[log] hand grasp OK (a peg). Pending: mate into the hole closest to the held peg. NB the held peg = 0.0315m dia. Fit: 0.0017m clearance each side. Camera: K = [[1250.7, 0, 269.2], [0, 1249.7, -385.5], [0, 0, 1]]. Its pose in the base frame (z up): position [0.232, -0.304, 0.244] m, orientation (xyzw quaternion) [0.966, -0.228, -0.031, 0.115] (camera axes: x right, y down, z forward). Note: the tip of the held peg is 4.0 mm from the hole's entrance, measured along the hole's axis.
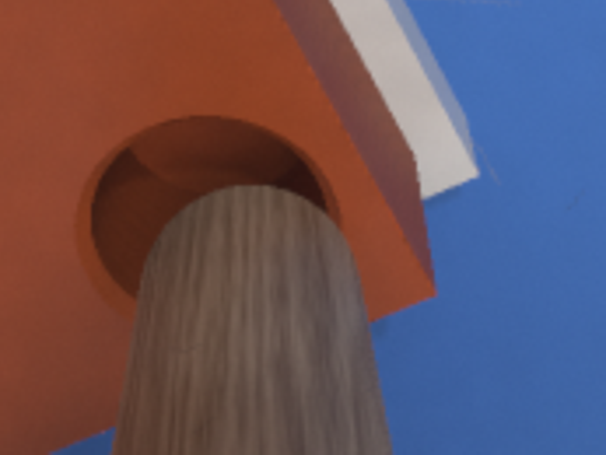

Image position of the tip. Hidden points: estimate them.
(250, 291)
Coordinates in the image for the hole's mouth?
(208, 233)
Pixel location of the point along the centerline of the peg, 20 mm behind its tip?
(251, 368)
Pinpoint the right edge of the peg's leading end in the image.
(346, 295)
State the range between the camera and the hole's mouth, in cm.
20.3 cm
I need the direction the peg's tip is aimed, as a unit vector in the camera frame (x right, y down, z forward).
[-0.02, 0.05, 1.00]
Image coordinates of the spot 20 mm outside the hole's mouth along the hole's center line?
(199, 343)
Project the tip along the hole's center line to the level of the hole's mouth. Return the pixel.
(251, 270)
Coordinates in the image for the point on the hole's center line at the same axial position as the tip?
(206, 253)
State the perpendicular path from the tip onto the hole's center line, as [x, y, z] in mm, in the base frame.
[-2.7, 8.4, 0.0]
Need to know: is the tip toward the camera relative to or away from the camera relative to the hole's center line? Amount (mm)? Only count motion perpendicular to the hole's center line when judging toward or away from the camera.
6.0 mm away
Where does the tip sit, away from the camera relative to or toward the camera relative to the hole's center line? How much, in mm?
6.0 mm away
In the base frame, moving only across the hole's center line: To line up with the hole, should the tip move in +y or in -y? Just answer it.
+y
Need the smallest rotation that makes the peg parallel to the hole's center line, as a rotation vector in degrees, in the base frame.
[14, -9, 0]
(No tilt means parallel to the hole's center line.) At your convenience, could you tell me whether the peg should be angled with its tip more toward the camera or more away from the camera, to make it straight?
Toward
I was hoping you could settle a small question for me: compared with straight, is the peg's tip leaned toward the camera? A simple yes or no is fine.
No
